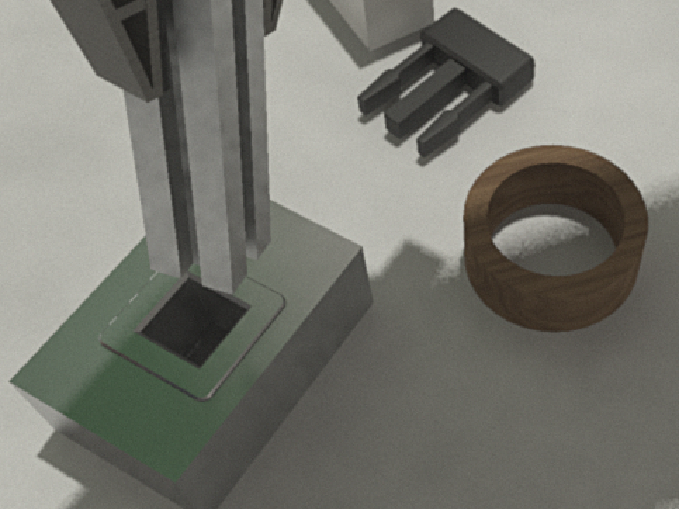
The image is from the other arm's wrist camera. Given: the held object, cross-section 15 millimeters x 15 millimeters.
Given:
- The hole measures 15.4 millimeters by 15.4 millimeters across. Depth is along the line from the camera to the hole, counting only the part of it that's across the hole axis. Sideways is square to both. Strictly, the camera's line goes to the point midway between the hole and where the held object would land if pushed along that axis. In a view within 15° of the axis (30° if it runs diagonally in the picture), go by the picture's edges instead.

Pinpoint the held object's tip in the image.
(212, 254)
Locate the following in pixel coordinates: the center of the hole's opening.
(193, 318)
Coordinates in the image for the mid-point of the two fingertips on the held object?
(190, 51)
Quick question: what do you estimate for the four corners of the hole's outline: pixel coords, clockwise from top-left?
(187, 274), (246, 307), (198, 364), (138, 330)
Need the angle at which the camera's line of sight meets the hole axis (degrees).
34
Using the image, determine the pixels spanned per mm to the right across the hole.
5.1
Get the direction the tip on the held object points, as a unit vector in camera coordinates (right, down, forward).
[-0.16, 0.68, 0.71]
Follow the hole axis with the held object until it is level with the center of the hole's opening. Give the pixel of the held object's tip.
(250, 339)
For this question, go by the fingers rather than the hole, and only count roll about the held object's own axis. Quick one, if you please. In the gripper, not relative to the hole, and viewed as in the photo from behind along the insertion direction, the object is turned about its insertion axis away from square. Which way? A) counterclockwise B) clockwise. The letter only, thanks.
A
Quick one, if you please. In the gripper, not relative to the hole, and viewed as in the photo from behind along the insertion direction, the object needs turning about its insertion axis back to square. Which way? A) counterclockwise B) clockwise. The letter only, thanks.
B
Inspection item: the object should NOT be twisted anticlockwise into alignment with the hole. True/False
True
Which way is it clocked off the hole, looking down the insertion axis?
Counterclockwise
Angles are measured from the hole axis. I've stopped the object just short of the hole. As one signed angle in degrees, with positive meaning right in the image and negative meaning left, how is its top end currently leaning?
13°
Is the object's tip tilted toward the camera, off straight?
Yes.
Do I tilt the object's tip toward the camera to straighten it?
No.
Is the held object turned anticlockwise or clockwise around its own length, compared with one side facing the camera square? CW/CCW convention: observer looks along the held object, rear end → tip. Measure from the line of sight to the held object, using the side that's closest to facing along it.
Clockwise
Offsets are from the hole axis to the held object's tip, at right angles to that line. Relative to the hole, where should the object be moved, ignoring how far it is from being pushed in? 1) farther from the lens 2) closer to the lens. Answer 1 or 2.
1
